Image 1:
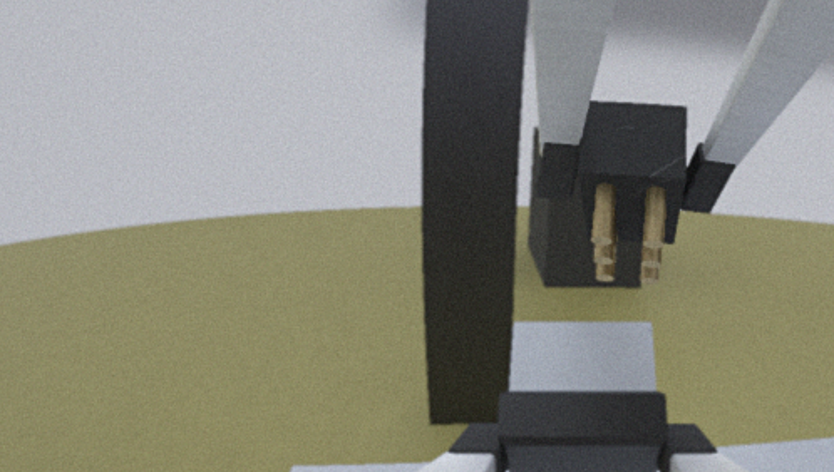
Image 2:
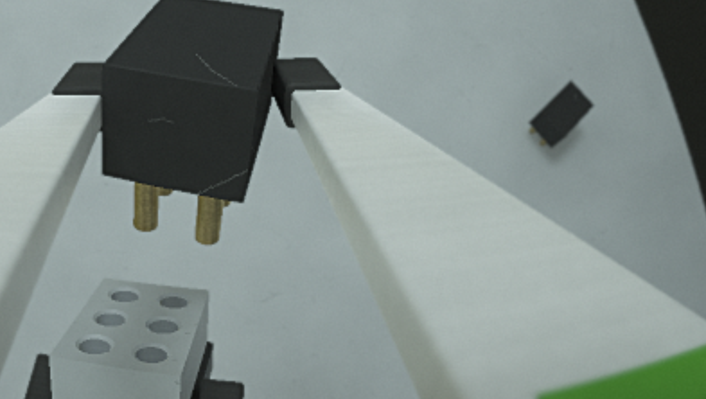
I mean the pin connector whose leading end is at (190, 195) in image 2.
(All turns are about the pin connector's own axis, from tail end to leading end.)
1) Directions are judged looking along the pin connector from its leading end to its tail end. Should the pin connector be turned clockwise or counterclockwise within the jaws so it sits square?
Clockwise
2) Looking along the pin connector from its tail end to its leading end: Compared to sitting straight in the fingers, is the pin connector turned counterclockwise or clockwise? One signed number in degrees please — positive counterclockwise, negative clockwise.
-13.7
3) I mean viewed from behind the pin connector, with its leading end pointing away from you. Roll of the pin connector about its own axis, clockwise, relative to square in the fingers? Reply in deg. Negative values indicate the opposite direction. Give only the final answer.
+13.7
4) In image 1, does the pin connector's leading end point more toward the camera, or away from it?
Toward
